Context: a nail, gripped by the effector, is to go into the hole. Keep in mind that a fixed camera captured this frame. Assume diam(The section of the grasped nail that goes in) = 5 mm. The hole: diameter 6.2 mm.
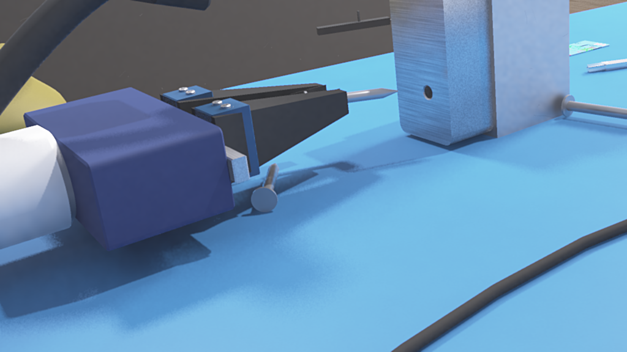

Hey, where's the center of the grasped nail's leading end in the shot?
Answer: [397, 91]

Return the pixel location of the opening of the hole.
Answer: [427, 92]

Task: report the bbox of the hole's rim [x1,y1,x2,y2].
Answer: [423, 86, 432, 98]

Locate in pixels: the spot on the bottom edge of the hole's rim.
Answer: [429, 98]

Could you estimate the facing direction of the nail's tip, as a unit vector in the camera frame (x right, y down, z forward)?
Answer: [0.98, -0.15, 0.14]

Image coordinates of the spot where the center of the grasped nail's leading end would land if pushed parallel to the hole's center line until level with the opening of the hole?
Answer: [422, 83]

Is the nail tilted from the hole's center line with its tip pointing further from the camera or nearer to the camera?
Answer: Nearer

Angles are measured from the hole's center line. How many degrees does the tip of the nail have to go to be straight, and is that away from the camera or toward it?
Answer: 20°, away from the camera

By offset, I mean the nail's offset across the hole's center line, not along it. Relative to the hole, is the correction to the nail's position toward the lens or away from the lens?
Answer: Toward the lens

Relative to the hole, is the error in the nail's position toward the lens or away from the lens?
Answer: Away from the lens

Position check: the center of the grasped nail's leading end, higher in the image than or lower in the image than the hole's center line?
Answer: Higher

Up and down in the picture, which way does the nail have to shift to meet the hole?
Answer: Down

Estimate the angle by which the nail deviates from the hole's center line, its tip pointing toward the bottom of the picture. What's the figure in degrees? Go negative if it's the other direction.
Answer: +8
